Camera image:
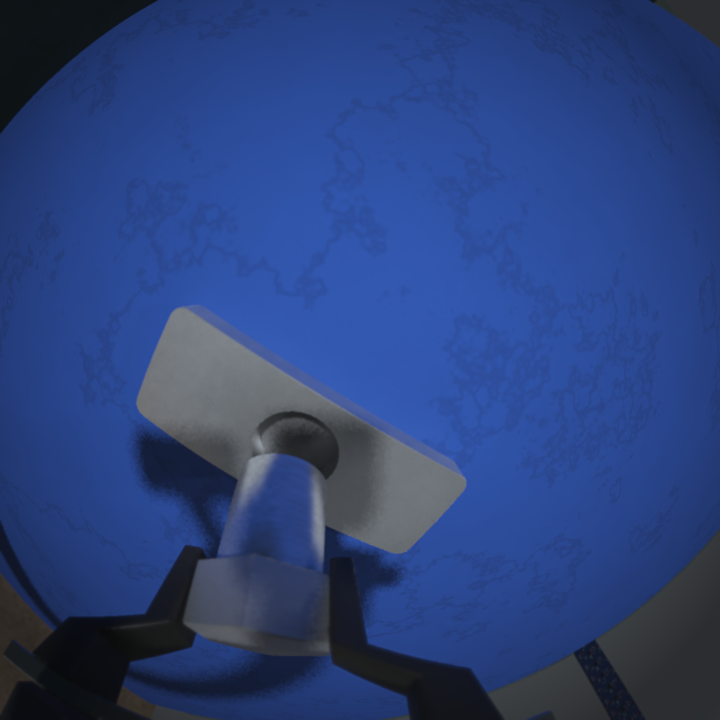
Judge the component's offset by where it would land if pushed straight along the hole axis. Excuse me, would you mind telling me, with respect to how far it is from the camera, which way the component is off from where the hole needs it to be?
Too far from the camera

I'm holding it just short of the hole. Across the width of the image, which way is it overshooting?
To the left.

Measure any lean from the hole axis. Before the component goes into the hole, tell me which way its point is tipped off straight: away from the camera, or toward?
Toward

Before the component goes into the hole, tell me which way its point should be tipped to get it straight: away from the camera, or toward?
Away

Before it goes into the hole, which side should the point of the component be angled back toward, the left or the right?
It should be angled back toward the right.

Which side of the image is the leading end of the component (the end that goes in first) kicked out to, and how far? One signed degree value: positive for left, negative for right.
5°
